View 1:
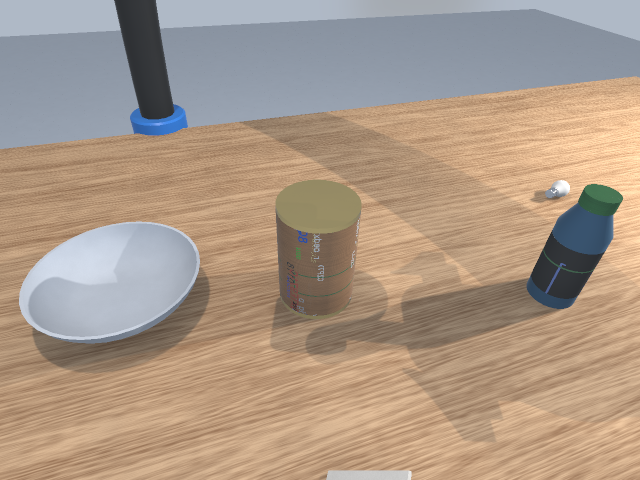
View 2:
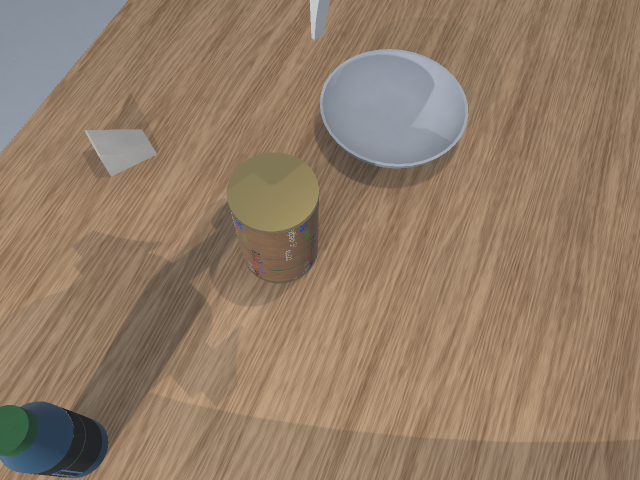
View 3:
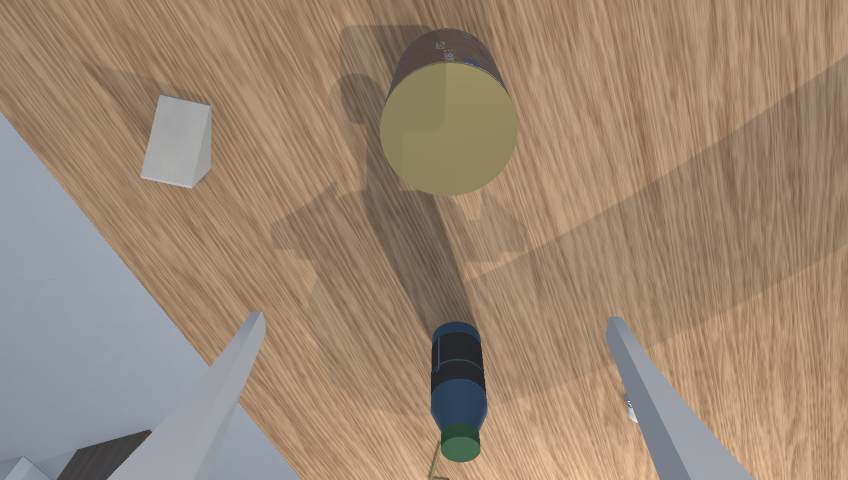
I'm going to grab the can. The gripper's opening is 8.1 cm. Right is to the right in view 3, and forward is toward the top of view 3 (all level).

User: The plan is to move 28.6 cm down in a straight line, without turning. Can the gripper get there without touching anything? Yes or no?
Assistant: No
